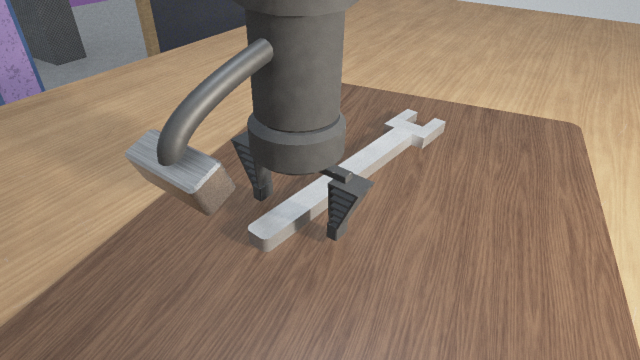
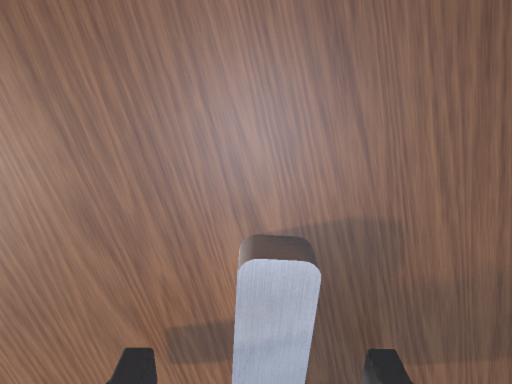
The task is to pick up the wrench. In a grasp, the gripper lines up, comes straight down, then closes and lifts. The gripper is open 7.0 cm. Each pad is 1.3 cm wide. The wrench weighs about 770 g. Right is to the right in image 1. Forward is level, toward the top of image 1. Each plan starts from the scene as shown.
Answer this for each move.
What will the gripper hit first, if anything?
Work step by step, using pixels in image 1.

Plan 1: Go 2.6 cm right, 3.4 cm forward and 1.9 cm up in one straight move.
Path of the gripper's tip: [298, 213] to [329, 172]
Height above the table: 0.6 cm to 2.5 cm
Nothing is in the way.
Answer: Nothing

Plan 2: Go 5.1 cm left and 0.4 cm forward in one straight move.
Path of the gripper's tip: [298, 213] to [238, 209]
Height above the table: 0.6 cm to 0.6 cm
After 3.1 cm, a finger hits the wrench at [298, 217].
Answer: The wrench
